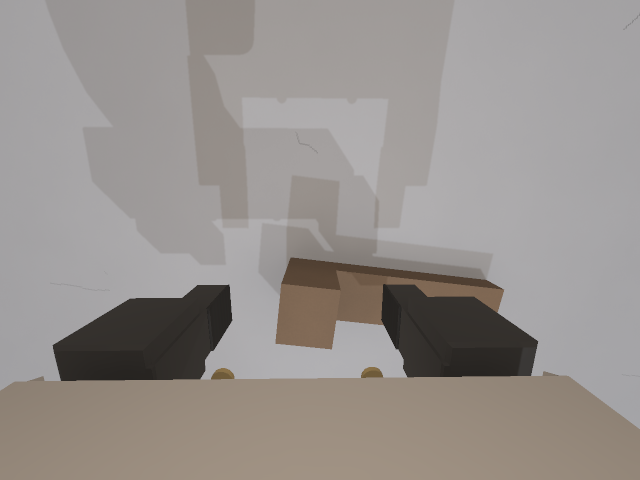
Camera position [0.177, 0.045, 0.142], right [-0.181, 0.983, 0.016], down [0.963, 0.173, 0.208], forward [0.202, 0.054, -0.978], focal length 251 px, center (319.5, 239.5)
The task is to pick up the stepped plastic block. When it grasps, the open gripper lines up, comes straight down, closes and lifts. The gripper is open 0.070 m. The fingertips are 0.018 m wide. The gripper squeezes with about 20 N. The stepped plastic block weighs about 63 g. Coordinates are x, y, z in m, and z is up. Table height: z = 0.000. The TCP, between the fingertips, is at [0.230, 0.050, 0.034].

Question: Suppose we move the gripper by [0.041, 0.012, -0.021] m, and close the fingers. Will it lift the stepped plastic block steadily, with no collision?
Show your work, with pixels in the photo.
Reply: Open fingertips: [256, 353] and [376, 352]
Their height above the table: 0.012 m
Way in: clear.
Between the pads: nothing. They close 0.010 m to the side of it.
Answer: No.
